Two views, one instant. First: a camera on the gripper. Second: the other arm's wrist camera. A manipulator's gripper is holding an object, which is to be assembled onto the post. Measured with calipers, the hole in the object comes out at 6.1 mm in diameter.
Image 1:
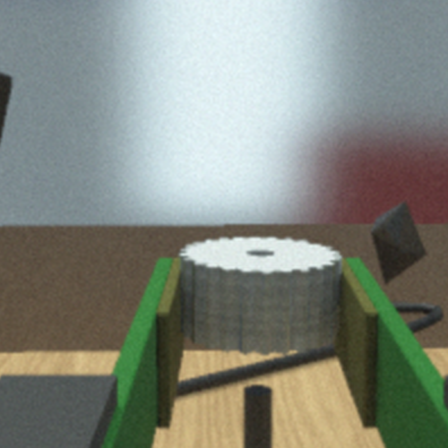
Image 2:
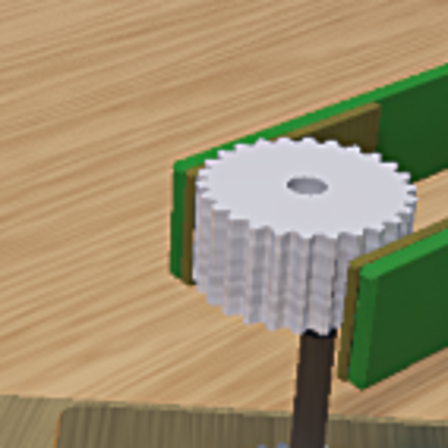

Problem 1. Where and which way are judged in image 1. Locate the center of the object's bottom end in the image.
(258, 328)

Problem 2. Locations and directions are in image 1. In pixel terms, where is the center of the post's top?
(257, 389)

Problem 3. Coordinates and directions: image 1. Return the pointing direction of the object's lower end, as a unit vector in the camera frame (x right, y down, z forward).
[-0.02, 0.99, 0.14]

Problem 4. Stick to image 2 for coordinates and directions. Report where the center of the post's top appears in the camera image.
(319, 328)

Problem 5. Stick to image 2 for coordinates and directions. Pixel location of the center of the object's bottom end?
(299, 279)

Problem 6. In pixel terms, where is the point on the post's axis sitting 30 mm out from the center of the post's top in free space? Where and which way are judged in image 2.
(337, 155)

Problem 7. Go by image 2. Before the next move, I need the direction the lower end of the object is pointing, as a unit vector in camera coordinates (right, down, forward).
[-0.07, 0.79, 0.61]

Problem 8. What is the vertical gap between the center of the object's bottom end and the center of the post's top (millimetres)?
10.8 mm

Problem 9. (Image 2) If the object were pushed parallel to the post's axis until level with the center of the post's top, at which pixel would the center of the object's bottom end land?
(293, 339)

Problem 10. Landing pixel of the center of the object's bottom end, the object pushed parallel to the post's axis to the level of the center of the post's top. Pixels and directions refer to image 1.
(258, 380)

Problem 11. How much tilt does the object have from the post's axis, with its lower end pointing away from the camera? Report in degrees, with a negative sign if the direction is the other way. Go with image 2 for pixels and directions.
-1.0

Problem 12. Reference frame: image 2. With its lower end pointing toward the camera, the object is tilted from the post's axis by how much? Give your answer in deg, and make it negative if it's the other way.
1.0

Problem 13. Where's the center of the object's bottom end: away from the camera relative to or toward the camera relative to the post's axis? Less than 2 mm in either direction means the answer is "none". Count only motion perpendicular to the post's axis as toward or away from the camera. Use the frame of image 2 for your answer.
Toward

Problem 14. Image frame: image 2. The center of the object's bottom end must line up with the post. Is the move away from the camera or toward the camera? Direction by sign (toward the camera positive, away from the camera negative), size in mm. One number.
-3.8
